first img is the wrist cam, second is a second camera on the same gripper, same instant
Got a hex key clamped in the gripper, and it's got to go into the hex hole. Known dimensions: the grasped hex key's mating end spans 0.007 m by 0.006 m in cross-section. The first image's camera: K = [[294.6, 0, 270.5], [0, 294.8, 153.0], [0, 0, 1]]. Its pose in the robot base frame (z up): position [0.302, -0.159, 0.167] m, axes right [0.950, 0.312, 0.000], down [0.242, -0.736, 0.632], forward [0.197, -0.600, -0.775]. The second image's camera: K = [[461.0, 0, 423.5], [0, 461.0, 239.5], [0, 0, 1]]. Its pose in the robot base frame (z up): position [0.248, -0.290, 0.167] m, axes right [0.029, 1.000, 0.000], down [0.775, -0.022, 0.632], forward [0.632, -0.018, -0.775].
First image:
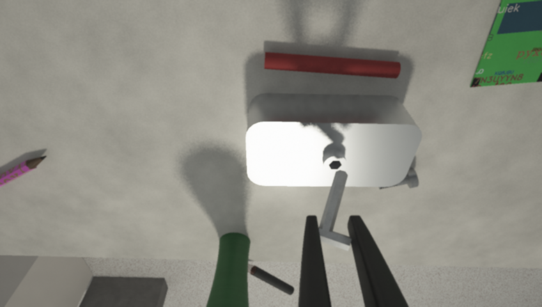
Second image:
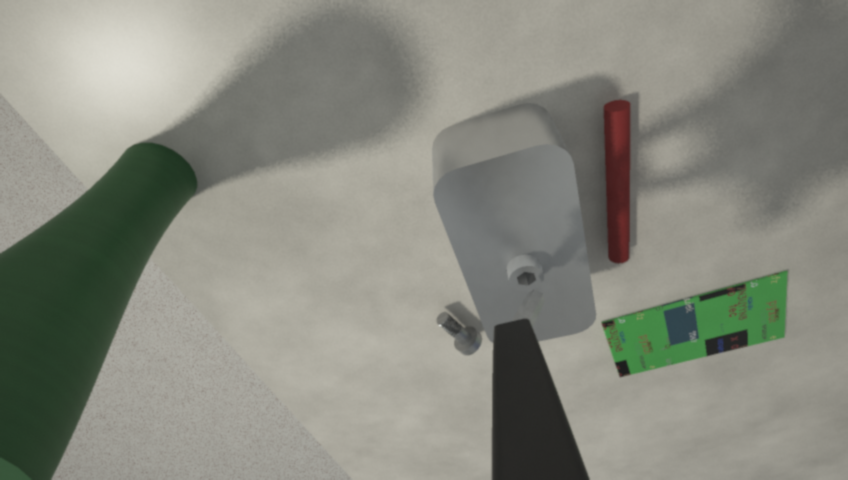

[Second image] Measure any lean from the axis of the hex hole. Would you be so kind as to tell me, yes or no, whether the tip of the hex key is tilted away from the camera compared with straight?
Yes

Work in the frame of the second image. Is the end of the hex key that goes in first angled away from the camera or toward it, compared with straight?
away

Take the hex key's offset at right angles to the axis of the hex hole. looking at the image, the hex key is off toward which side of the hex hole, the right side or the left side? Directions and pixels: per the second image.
the right side

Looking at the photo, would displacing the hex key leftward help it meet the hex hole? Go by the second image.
Yes

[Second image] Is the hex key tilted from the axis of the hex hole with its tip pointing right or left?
Right

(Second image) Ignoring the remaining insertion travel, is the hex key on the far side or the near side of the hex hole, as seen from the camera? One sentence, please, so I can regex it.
It is on the far side.
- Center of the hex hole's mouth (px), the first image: (335, 165)
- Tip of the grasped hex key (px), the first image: (342, 172)
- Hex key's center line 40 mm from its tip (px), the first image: (322, 241)
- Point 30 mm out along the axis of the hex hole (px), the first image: (345, 204)
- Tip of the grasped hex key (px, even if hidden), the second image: (536, 297)
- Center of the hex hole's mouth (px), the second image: (526, 278)
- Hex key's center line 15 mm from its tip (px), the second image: (525, 318)
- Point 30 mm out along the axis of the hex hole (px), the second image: (542, 341)
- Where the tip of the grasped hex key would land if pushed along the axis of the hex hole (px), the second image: (532, 281)
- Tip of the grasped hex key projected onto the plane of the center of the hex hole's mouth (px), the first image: (339, 162)
